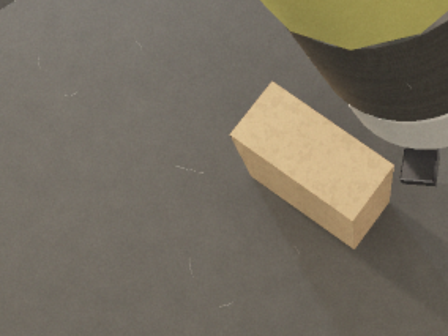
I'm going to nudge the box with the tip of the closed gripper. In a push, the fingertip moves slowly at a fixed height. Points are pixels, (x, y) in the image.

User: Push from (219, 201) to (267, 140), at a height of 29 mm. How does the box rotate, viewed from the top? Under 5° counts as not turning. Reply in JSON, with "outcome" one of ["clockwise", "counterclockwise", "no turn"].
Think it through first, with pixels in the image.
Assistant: In the image, it goes mostly up.
The center of mass is at (316, 171). Projected to the push's height, it's at (317, 175).
The push's line passes left of the center of mass.
Pushing up, left of the center of mass, turns it clockwise.
Answer: {"outcome": "clockwise"}
